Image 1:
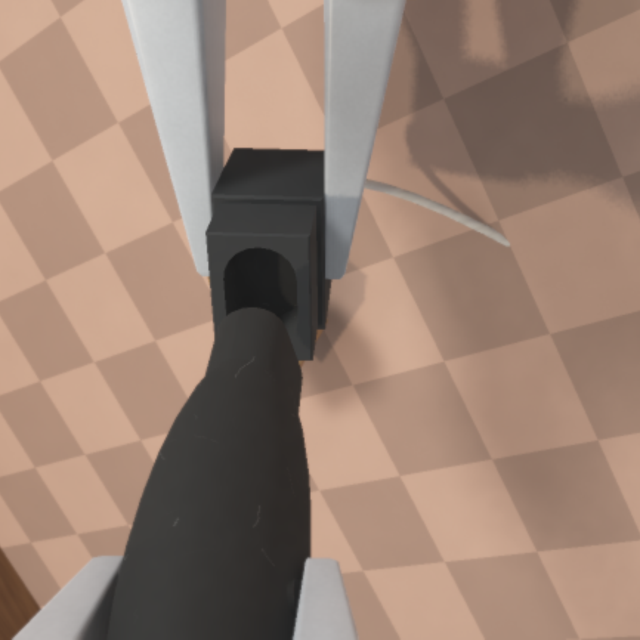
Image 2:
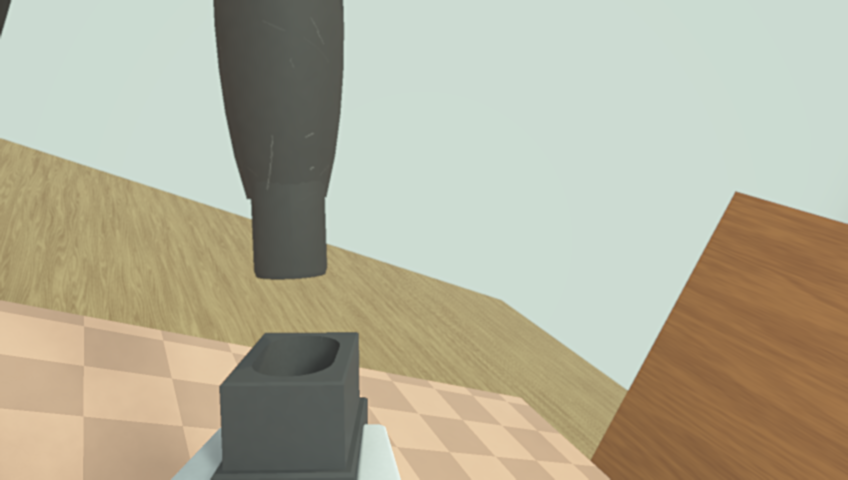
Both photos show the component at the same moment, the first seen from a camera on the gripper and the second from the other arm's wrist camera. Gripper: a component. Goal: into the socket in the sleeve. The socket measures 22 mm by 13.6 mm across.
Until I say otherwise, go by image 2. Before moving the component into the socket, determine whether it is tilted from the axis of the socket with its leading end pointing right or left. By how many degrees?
right, 1 degree
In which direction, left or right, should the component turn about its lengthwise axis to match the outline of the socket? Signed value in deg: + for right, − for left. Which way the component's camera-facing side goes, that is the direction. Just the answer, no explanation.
-15
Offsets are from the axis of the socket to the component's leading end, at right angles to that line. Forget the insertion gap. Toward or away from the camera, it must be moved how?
Toward the camera
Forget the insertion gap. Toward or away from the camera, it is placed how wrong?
Too far away from the camera
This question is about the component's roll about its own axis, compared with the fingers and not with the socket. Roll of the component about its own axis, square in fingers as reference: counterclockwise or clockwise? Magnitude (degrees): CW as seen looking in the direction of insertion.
counterclockwise, 15 degrees
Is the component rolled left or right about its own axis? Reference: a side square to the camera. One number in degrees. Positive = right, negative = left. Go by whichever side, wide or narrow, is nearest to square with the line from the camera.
3
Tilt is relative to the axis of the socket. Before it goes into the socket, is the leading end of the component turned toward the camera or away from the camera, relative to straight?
toward
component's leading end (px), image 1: x=261, y=353
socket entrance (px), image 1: x=261, y=300
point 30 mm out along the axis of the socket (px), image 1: x=235, y=393
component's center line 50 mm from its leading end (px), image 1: x=217, y=588
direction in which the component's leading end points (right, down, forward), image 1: [-0.04, -0.52, 0.85]
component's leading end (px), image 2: x=289, y=272
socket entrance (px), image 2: x=298, y=353
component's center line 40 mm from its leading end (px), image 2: x=281, y=41
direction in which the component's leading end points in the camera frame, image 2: [0.02, 1.00, 0.07]
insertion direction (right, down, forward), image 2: [0.00, 0.99, 0.13]
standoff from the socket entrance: 14 mm
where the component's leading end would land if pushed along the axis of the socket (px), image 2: x=292, y=348
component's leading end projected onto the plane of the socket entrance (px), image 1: x=270, y=313
